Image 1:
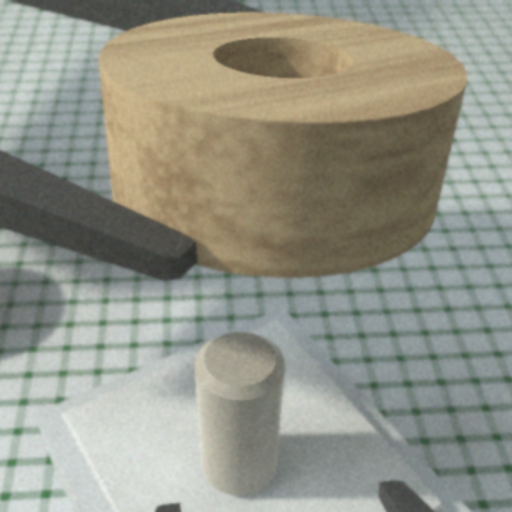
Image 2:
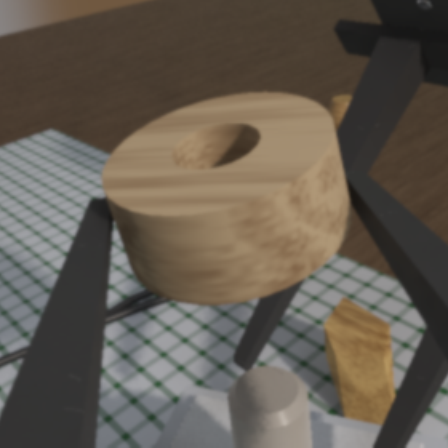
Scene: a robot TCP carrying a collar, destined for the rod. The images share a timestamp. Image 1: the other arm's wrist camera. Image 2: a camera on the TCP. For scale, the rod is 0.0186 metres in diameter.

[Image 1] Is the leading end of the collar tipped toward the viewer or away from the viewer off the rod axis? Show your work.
Leading end at (274, 193)
20 mm back along its center line: (282, 59)
If it were straight, that would be at (280, 68)
The difference has a component of 10.7 px away from the viewer
At about 3.35 px/mm, that's 10.7 / 3.35 = 3.2 mm
Its back end leans asin(3.2 / 20) = 9° that way, so its leading end points toward the viewer
=> Toward

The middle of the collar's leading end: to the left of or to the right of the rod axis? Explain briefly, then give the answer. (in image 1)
Leading end at (274, 193), rod at (240, 357)
Gap along the axis ≈ 40.0 mm
Pushed straight on, it lands at (265, 360)
Its miss has a component of 25.5 px to the right
Scale that way ≈ 4.93 px/mm
Offset = 25.5 / 4.93 = 5.2 mm
=> Right
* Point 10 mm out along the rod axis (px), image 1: (240, 323)
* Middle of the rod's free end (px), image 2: (266, 388)
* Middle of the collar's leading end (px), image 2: (237, 225)
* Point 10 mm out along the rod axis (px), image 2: (263, 351)
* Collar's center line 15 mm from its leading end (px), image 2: (221, 166)
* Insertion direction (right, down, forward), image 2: [0.11, 0.96, 0.25]
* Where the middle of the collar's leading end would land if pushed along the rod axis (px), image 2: (253, 375)

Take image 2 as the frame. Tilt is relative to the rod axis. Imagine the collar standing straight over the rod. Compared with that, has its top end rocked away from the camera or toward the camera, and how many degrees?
Toward the camera, 5 degrees.

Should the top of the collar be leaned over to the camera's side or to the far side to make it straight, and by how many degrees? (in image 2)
To the far side, 5 degrees.

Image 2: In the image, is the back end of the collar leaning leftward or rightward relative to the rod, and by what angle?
Leftward, 8°

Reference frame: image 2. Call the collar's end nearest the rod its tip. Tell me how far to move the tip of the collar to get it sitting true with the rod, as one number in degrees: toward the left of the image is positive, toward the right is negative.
8°
